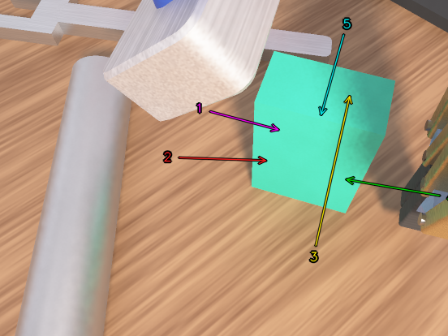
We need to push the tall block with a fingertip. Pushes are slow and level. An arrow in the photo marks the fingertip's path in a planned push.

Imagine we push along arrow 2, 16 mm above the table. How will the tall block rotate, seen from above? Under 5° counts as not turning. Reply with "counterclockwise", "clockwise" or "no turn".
no turn
